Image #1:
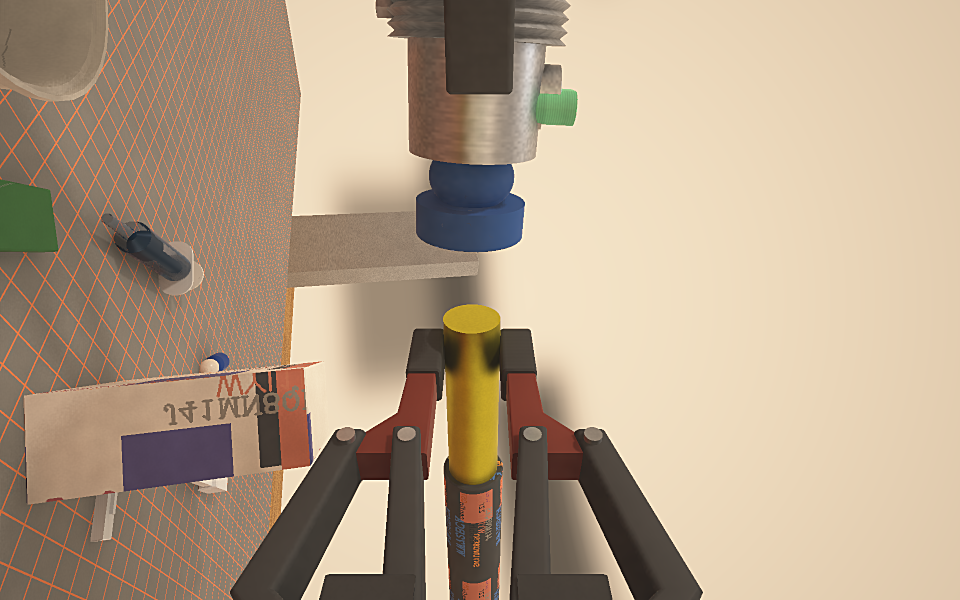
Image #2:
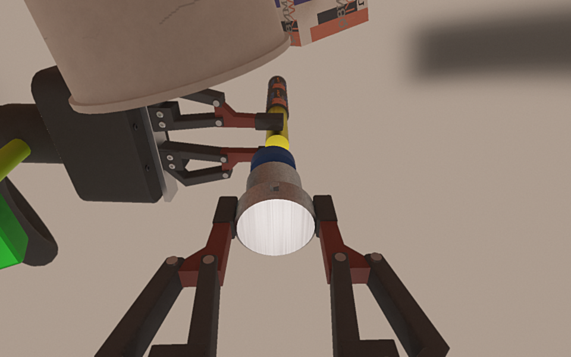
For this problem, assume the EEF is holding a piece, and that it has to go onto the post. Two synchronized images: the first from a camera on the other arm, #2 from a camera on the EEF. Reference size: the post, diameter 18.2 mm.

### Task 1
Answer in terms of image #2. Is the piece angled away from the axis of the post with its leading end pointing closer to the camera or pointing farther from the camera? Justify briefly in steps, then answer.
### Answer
Leading end at (273, 164)
50 mm back along its center line: (275, 215)
If it were straight, that would be at (271, 211)
The difference has a component of 3.5 px farther from the camera
At about 1.47 px/mm, that's 3.5 / 1.47 = 2.4 mm
Its rear end leans asin(2.4 / 50) = 3° that way, so its leading end points closer to the camera
Answer: closer
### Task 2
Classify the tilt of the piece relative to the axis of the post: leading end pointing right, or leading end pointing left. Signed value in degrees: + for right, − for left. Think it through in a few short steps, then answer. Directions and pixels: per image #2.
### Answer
Leading end at (273, 164)
50 mm back along its center line: (275, 215)
If it were straight, that would be at (271, 211)
The difference has a component of 3.6 px right
At about 1.88 px/mm, that's 3.6 / 1.88 = 1.9 mm
Its rear end leans asin(1.9 / 50) = 2° that way, so its leading end points left
Answer: -2
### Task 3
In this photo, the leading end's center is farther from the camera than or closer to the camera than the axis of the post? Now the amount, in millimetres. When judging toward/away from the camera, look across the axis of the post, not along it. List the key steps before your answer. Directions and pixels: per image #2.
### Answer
Image #2: leading end at (273, 164), post at (277, 146)
Image #1: leading end at (469, 233), post at (471, 318)
Let g be the gap along the axis, d the offset away from image #2's camera, and s the offset to the right in image #2
s ≈ -2.8 mm
In image #2 it looks 12.6 mm out along the axis: 0.44 g + 0.9 d + 0.01 s = 12.6
In image #1 it looks 23.9 mm out along the axis: 0.86 g - 0.03 d + 0.5 s = 23.9
Solving: g = 29.4 mm, d = -0.3 mm
Answer: closer, 0.3 mm
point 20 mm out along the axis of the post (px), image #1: (471, 260)
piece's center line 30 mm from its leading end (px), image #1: (473, 122)
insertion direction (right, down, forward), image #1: [0.00, 0.88, 0.47]
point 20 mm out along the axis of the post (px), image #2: (277, 158)
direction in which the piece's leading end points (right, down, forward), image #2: [-0.06, -0.58, 0.82]
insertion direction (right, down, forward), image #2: [-0.02, -0.54, 0.84]
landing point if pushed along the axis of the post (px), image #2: (273, 145)
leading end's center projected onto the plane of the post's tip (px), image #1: (470, 322)
